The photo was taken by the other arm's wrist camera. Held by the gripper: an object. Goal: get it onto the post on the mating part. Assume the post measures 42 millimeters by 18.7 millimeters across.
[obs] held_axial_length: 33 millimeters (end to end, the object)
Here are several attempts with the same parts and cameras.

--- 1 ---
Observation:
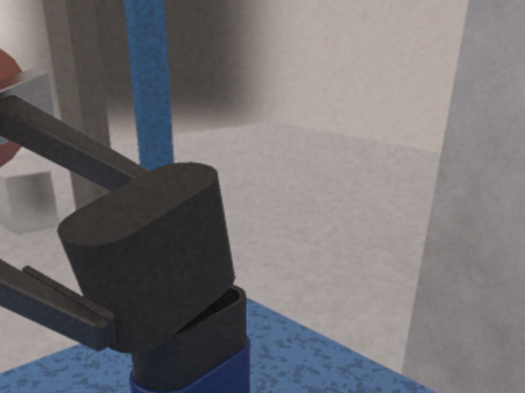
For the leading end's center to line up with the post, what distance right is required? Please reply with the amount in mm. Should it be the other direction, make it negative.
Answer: +6

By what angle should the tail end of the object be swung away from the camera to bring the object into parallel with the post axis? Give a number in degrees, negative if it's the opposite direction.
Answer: +9

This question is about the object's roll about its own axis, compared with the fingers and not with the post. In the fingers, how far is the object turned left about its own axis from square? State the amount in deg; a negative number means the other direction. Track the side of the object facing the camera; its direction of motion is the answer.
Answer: +8

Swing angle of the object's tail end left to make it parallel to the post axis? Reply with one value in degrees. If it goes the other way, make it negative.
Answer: -9

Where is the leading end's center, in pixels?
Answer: (170, 303)

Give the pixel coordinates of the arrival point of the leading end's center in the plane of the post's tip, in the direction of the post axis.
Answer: (172, 318)

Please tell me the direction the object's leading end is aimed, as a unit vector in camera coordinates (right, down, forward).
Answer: [0.10, 0.76, 0.64]

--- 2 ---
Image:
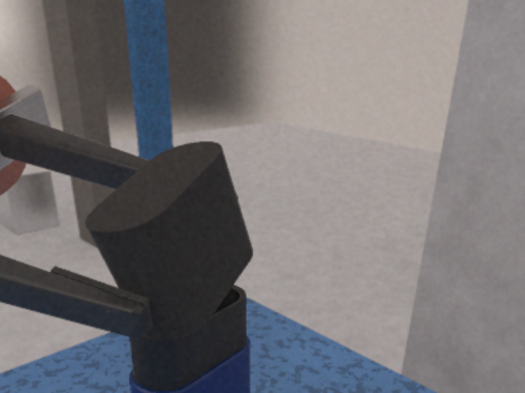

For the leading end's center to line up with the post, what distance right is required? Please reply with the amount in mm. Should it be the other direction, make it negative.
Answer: -3

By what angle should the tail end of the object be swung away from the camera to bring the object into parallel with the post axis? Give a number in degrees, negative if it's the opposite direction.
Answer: +8

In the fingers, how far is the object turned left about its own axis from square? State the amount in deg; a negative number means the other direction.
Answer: 0

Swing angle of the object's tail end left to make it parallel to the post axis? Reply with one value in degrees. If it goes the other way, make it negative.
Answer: -16

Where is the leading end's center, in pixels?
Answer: (199, 285)

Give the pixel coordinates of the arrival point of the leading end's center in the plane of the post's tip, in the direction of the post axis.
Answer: (200, 315)

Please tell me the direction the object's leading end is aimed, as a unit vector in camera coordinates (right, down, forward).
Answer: [0.24, 0.74, 0.62]
